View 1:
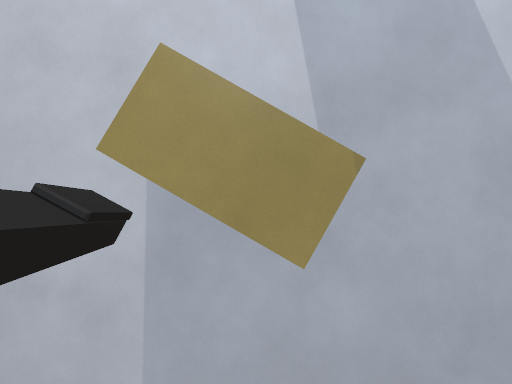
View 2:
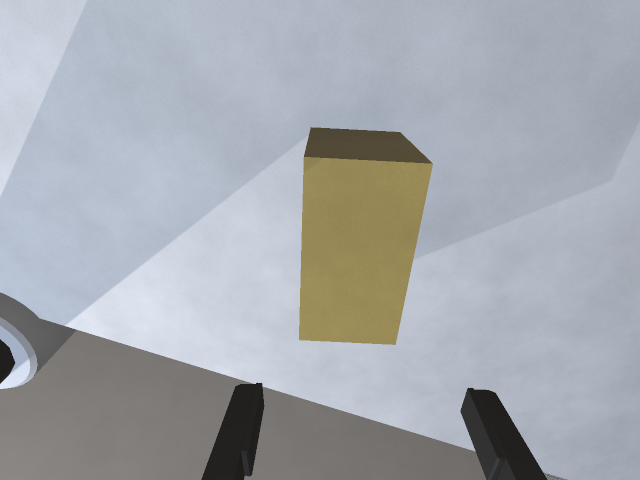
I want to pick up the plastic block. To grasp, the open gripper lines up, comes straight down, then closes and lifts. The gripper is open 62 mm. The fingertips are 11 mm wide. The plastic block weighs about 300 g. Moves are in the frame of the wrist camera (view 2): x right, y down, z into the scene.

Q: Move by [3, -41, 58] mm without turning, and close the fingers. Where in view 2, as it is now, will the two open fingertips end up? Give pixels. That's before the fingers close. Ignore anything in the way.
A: [289, 255] and [418, 258]

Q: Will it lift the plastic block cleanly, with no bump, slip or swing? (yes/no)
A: yes

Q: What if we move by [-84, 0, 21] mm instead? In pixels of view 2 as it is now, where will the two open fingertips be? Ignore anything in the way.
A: [47, 368] and [213, 372]

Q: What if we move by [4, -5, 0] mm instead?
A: [277, 379] and [476, 384]

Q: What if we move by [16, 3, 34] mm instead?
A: [315, 363] and [466, 367]

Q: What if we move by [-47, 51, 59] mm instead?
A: [186, 444] and [314, 448]

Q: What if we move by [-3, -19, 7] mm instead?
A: [256, 328] and [443, 332]

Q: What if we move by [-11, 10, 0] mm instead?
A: [228, 425] and [427, 430]

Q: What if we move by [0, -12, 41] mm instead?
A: [279, 322] and [423, 325]

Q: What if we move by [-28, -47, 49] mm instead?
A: [219, 241] and [356, 244]
